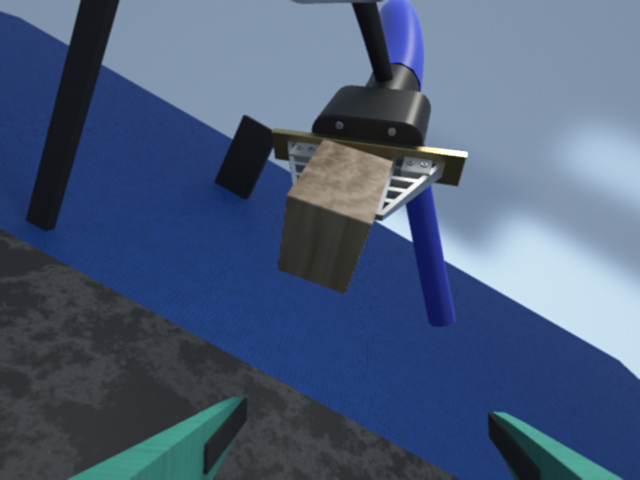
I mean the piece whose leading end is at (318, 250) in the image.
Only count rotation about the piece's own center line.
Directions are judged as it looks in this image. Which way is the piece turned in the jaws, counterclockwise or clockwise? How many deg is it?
clockwise, 11°
